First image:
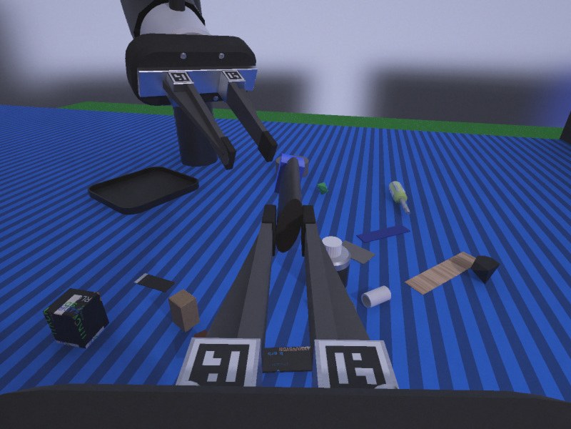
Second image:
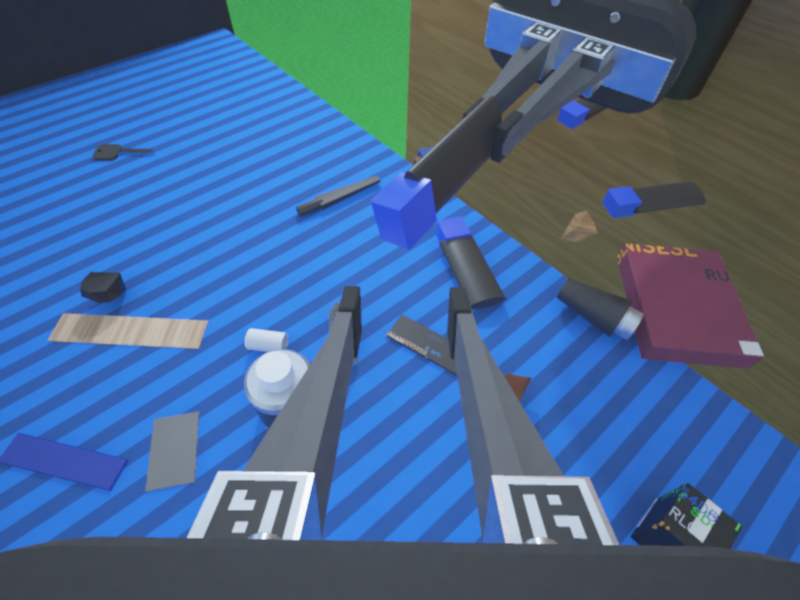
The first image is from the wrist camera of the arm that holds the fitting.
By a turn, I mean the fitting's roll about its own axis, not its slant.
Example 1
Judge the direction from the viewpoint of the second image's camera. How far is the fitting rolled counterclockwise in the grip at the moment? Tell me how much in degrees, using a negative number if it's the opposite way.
+13
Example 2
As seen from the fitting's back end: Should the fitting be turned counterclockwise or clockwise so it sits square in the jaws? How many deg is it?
Counterclockwise, 13°
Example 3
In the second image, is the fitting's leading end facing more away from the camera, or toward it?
Toward
